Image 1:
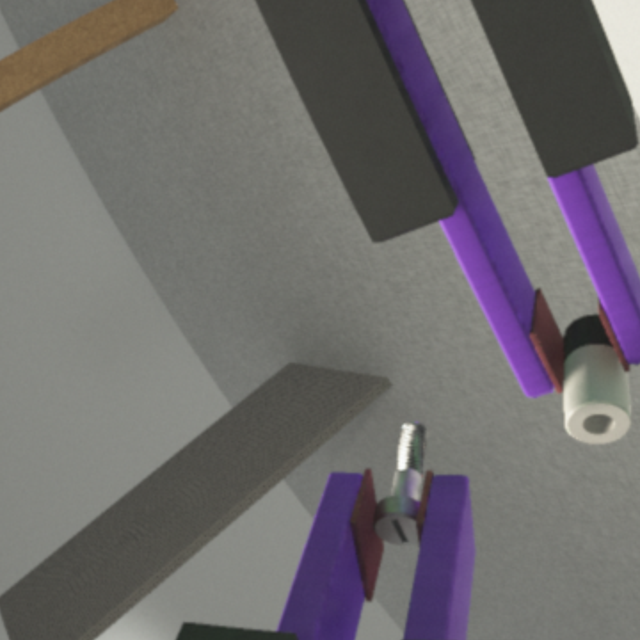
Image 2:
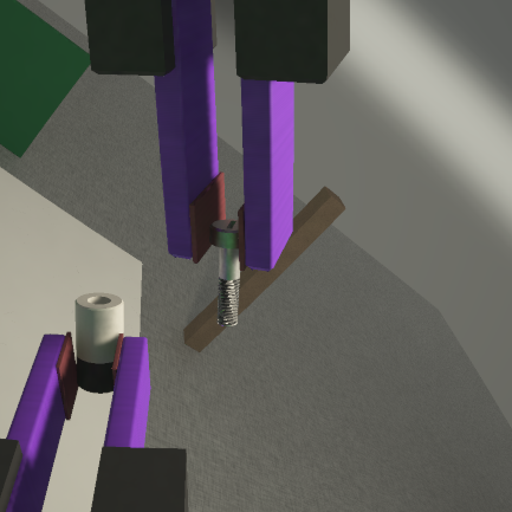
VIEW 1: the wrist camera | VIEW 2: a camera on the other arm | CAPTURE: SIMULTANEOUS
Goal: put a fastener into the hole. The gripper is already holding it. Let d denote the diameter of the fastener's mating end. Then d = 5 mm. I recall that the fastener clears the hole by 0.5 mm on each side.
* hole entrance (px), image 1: [598, 424]
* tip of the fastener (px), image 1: [415, 430]
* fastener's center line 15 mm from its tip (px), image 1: [405, 491]
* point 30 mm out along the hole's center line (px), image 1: [605, 561]
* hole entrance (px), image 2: [99, 300]
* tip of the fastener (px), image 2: [227, 322]
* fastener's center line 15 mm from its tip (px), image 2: [229, 262]
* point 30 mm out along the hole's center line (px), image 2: [100, 184]
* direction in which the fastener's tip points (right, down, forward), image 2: [-0.03, 0.98, 0.21]
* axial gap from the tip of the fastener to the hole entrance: 0.7 mm
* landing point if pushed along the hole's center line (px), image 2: [227, 325]
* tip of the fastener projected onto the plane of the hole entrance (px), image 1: [415, 427]
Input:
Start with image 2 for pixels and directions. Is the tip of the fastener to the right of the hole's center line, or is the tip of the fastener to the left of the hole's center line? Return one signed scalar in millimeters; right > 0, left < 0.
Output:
31.4
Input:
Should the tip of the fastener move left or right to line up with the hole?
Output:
left
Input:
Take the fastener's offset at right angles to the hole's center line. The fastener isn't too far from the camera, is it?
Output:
No, it isn't.
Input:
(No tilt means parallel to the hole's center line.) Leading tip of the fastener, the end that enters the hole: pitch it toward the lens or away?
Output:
Toward the lens
